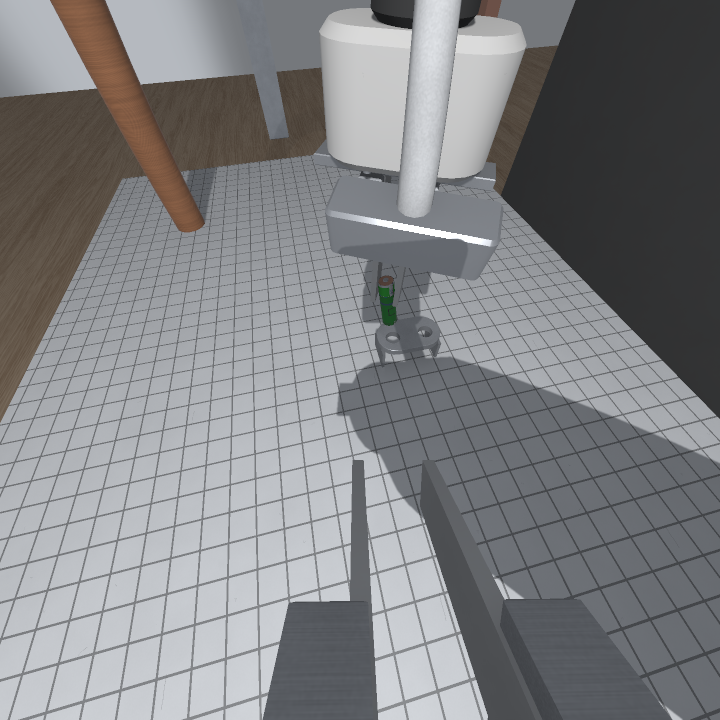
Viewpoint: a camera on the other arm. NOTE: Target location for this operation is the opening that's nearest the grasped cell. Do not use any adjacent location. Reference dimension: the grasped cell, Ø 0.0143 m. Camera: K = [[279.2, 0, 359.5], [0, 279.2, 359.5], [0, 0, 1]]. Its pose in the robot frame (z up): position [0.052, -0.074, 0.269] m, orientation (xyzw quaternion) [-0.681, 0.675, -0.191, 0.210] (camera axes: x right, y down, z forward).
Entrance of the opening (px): (392, 337)
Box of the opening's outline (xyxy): [385, 331, 400, 343]
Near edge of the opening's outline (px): (392, 343)
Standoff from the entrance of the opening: 22 mm
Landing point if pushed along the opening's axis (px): (388, 334)
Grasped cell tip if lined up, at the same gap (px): (394, 323)

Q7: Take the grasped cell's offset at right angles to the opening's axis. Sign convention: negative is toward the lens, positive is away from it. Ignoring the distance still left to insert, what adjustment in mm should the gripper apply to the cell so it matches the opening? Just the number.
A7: -3

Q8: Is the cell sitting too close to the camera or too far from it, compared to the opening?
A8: Too far

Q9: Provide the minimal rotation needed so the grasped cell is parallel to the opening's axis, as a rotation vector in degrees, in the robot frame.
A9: [7, -2, 0]

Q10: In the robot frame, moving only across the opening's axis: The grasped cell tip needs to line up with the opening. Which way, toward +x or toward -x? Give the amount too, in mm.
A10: 4 mm -x

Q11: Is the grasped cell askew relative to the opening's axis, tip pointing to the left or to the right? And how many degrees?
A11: 8° right

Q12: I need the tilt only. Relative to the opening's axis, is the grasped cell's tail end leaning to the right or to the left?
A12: Left

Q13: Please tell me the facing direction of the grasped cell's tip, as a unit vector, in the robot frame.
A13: [-0.04, -0.13, -0.99]

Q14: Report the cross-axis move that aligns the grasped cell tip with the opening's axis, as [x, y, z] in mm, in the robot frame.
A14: [-3.9, -4.8, 0.0]
